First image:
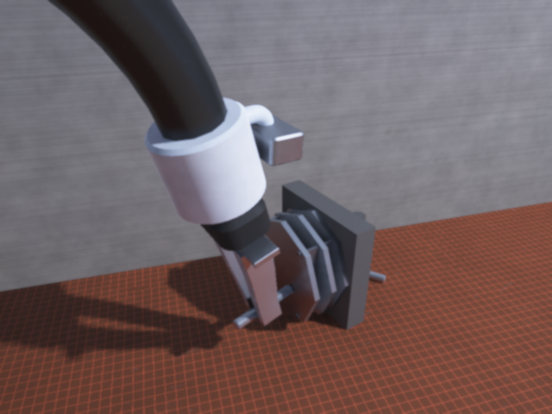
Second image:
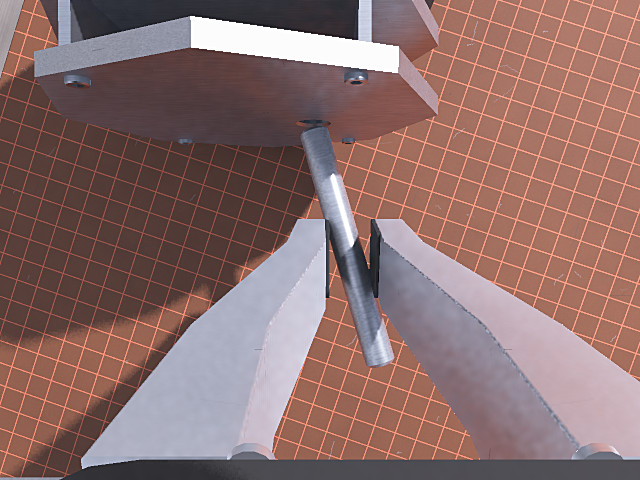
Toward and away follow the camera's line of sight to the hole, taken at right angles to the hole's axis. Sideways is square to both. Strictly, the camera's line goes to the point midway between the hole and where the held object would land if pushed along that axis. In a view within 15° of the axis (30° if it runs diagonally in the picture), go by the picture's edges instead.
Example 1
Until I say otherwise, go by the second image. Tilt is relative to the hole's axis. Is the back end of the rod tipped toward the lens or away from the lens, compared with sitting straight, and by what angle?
Toward the lens, 8°
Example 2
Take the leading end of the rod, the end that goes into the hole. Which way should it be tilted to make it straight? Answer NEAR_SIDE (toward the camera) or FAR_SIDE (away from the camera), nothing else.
NEAR_SIDE
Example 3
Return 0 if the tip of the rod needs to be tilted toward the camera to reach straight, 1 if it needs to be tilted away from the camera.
0
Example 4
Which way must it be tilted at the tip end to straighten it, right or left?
right
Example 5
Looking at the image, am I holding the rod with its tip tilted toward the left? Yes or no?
Yes
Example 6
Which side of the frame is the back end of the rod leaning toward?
Right
